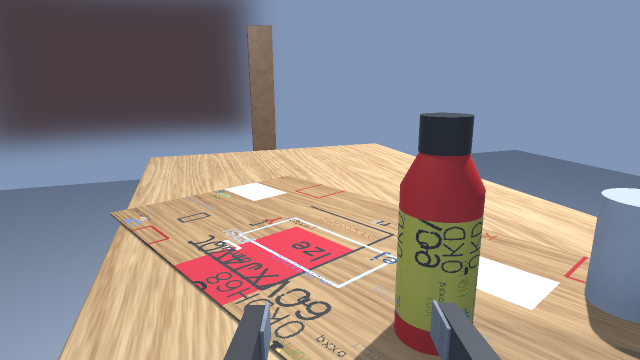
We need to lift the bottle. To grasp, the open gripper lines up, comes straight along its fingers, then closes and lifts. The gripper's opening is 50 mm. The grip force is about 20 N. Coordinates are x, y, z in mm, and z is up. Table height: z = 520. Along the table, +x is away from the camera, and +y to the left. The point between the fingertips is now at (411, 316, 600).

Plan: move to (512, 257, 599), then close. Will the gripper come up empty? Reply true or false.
false

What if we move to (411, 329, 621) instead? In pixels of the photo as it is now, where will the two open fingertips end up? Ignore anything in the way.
(223, 258) and (391, 255)

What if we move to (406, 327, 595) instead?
(232, 341) and (396, 339)

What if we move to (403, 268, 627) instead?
(437, 245) and (618, 243)

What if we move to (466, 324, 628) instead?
(265, 185) and (381, 184)

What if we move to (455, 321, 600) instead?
(271, 257) and (390, 255)

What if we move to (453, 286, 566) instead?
(353, 328) and (467, 327)

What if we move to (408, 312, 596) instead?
(282, 334) and (445, 332)
